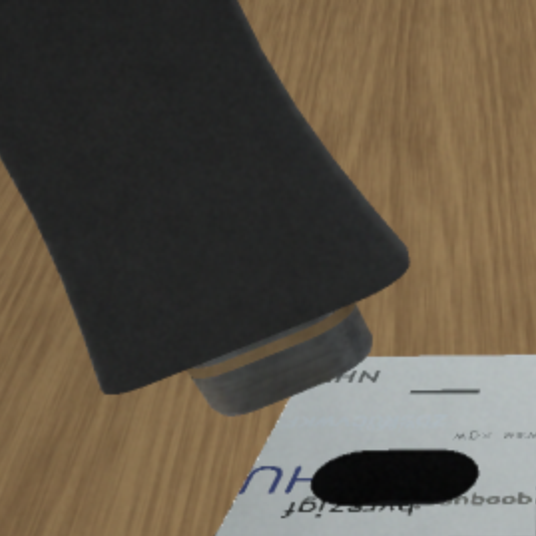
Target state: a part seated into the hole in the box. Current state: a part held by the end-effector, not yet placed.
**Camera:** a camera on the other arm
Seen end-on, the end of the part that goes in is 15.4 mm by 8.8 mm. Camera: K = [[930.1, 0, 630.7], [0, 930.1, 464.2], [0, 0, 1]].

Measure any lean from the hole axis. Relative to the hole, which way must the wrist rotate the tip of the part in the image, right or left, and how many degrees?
Left, 16 degrees
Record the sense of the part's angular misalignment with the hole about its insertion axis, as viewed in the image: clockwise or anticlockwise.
anticlockwise
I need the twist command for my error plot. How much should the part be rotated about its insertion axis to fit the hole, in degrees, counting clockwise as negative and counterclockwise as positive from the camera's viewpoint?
-14°
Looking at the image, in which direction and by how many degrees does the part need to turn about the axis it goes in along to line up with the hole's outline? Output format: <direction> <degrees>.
clockwise 14
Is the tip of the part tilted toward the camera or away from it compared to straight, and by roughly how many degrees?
Toward the camera, 6°
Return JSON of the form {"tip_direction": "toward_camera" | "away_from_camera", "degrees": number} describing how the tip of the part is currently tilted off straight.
{"tip_direction": "toward_camera", "degrees": 6}
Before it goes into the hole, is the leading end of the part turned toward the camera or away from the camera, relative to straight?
toward
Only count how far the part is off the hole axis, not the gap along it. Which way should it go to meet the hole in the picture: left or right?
Right
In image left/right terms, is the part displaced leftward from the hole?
Yes
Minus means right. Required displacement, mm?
-6.9 mm
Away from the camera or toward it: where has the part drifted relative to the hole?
Away from it
